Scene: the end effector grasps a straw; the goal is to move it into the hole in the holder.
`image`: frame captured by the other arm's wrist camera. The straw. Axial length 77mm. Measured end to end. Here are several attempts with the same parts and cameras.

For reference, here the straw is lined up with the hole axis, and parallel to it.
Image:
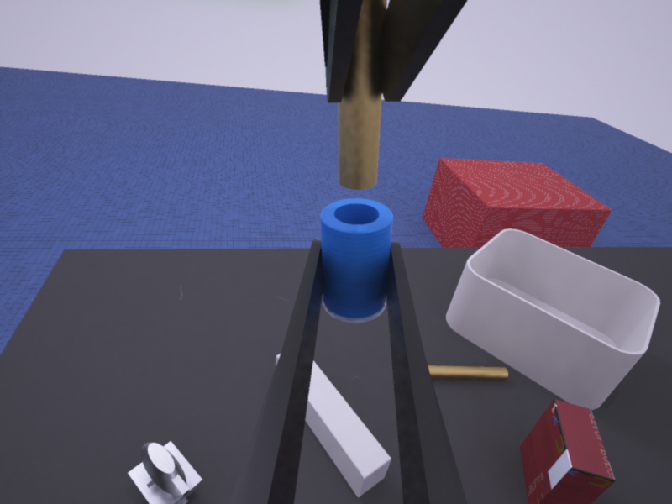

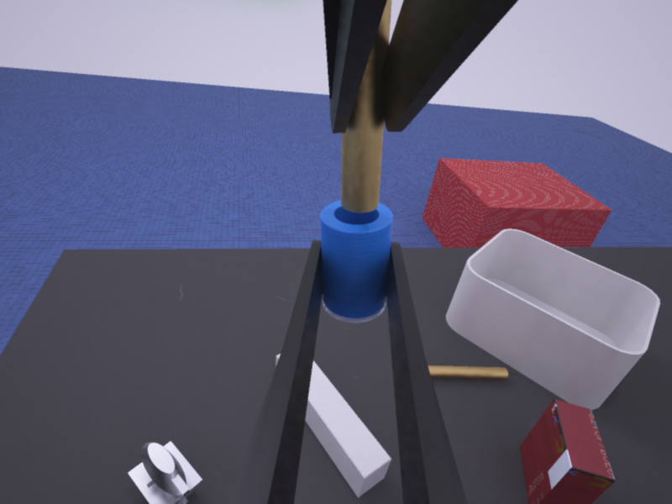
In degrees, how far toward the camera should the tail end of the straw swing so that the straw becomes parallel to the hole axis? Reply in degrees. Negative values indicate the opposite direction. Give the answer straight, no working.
0
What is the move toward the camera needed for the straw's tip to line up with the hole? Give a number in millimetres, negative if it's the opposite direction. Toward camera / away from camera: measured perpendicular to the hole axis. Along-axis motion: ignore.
0.1
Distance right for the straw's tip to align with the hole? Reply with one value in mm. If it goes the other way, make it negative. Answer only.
-0.8
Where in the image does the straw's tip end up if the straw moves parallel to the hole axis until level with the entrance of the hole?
[359, 213]
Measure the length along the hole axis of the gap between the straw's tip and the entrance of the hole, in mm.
3.1 mm

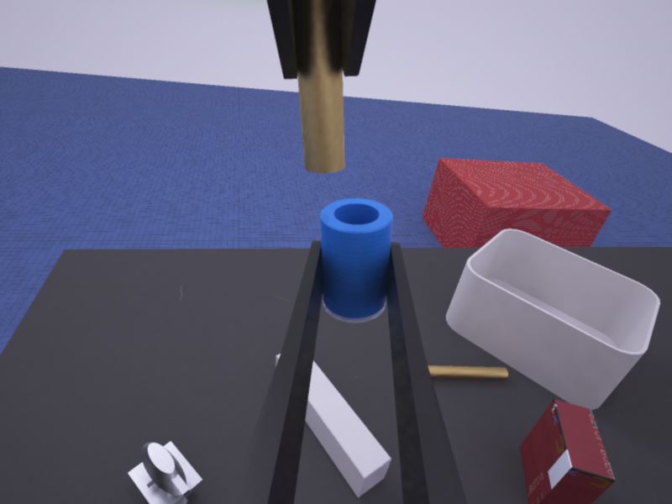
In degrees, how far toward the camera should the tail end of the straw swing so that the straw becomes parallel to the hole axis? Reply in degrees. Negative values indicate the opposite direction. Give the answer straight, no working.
3
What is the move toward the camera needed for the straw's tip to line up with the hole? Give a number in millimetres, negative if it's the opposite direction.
-2.2
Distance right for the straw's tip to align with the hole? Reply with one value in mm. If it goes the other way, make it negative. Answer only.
8.9
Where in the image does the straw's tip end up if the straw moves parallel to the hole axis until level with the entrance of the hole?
[325, 217]
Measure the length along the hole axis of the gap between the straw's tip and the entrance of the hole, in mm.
15.1 mm

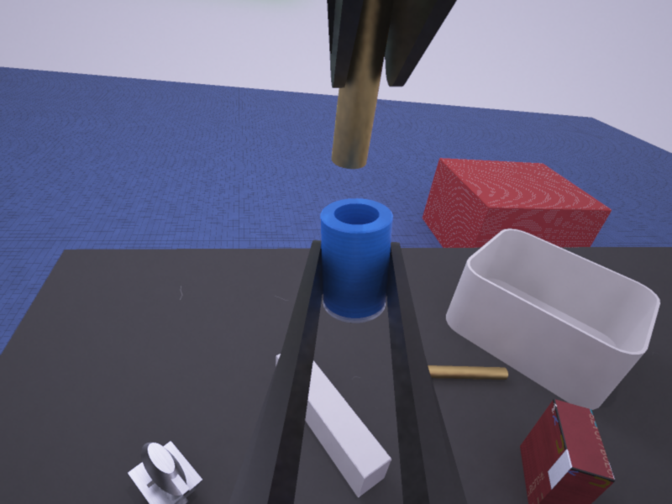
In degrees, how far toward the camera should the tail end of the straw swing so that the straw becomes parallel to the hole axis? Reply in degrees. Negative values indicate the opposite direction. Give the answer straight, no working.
-6
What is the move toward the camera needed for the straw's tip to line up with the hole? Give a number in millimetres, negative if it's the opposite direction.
12.7
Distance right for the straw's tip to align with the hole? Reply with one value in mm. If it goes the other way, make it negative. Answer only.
2.6
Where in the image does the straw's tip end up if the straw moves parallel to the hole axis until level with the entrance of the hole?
[348, 194]
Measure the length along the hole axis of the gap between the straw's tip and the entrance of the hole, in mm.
11.2 mm

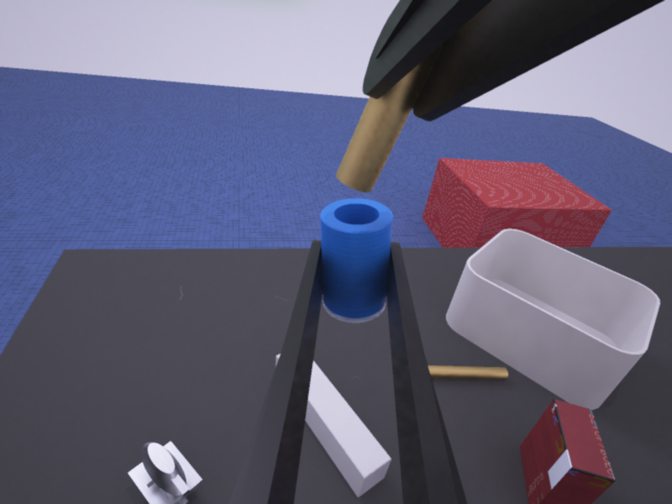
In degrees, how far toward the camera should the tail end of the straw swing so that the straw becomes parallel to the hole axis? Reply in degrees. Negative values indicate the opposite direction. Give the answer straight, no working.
3
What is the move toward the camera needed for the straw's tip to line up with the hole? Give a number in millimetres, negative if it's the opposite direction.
-1.9
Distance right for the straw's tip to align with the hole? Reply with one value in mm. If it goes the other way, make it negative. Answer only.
0.9
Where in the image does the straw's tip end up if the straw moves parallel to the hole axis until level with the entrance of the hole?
[353, 216]
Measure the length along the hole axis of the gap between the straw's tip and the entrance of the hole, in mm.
10.6 mm

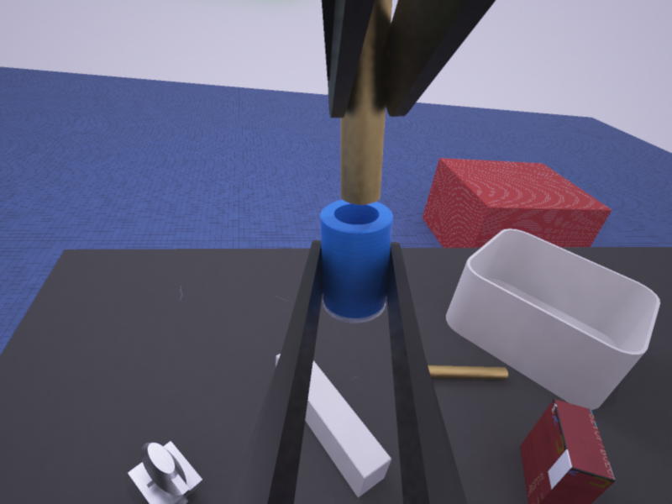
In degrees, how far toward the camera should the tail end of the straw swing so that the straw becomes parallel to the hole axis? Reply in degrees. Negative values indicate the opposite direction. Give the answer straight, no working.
0
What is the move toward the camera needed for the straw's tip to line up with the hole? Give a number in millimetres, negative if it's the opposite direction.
-4.4
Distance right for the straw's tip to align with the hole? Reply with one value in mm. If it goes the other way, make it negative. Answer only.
-0.9
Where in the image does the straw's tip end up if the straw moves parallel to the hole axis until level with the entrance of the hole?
[359, 221]
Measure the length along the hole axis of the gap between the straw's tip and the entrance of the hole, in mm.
7.7 mm
